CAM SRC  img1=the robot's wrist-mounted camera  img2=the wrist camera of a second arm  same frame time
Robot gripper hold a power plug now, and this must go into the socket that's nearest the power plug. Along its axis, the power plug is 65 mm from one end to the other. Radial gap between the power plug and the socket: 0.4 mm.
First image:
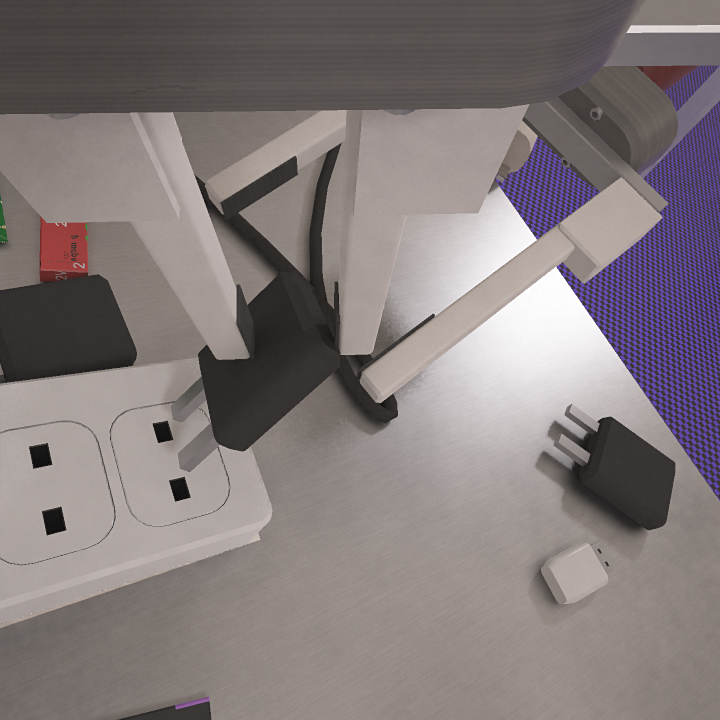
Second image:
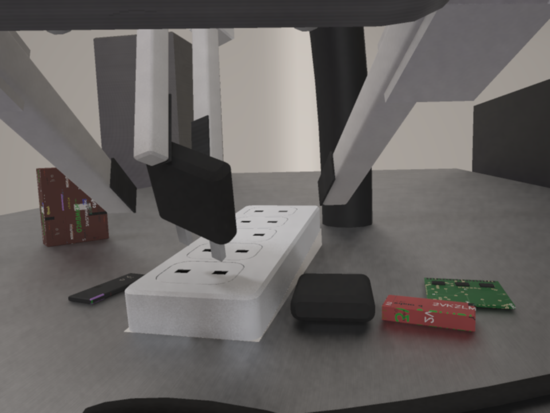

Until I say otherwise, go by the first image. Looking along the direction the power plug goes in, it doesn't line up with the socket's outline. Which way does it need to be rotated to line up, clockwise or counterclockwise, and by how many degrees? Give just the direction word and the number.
counterclockwise 17
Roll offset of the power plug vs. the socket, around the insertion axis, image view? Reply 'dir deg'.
cw 17
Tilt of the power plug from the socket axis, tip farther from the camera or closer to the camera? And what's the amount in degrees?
closer, 29 degrees
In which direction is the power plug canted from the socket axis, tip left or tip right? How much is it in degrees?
left, 18 degrees
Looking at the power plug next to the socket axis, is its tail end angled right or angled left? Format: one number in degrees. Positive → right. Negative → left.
18
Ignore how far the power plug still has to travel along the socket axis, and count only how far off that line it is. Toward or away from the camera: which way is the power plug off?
Away from the camera
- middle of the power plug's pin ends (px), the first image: (178, 438)
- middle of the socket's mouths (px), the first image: (171, 459)
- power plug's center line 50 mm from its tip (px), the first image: (281, 342)
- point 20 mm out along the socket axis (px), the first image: (183, 435)
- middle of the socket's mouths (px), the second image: (201, 271)
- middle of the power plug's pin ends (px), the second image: (202, 249)
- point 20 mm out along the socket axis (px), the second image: (198, 236)
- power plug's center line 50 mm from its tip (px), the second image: (189, 179)
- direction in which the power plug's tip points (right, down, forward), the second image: [0.00, 0.71, 0.70]
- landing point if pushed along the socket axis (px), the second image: (204, 272)
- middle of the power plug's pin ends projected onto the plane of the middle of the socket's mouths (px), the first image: (171, 454)
